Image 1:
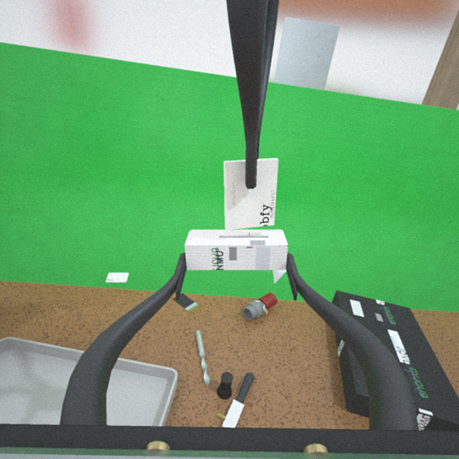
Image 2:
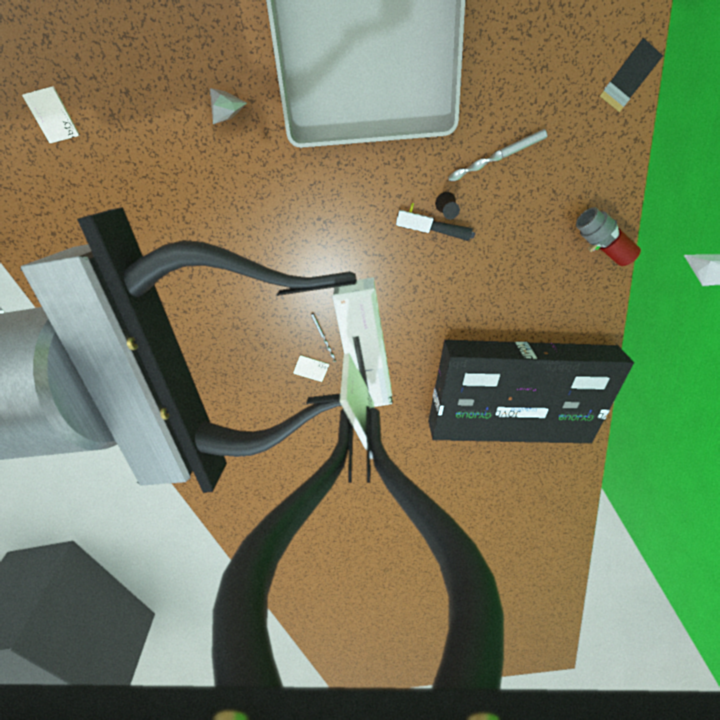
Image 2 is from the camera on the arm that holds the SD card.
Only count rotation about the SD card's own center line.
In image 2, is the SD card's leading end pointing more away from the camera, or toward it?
away

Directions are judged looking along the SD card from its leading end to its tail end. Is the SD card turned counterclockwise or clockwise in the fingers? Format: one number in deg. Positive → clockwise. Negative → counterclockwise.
24
